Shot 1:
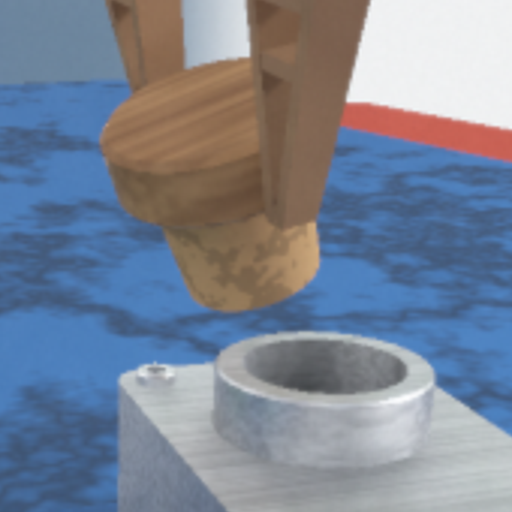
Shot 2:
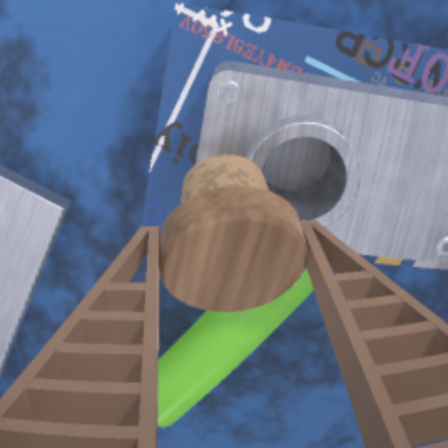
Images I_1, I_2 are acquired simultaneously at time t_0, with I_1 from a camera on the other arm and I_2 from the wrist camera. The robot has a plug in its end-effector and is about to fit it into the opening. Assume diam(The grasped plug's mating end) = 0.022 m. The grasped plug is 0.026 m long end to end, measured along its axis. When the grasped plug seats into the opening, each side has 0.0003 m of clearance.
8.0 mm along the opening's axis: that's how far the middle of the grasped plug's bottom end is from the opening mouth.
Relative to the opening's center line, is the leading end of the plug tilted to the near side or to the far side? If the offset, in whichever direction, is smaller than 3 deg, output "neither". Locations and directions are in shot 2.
Near side
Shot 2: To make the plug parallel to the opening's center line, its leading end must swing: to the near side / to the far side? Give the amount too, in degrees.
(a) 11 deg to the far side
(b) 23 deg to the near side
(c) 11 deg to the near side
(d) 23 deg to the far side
d
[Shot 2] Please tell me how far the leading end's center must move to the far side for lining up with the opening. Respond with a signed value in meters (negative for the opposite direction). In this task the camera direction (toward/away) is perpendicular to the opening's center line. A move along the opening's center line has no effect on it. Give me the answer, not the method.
0.004
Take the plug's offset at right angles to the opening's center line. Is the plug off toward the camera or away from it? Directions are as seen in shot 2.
toward
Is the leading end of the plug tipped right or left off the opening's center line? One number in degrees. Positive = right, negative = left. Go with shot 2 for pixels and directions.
-2
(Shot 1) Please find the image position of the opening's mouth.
(325, 364)
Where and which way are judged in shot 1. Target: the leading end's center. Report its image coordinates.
(253, 271)
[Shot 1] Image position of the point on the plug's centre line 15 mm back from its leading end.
(229, 181)
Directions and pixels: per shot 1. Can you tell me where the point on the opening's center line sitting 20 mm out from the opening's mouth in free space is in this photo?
(334, 219)
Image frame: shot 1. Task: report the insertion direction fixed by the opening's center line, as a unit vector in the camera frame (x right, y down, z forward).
[-0.05, 0.93, 0.37]
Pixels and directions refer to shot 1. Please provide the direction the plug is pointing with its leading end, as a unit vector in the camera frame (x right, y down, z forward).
[0.22, 0.75, 0.62]
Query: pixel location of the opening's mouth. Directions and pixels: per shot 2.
(303, 179)
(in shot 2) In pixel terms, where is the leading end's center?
(223, 187)
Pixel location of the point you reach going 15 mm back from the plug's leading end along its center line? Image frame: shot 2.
(229, 231)
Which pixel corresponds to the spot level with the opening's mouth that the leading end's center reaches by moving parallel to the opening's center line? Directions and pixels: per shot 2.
(224, 177)
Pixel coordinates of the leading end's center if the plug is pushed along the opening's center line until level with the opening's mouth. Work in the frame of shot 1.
(251, 323)
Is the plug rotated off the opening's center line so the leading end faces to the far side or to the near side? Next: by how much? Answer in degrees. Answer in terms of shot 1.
18 deg to the far side
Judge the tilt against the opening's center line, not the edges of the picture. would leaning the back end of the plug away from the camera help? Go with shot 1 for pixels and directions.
yes
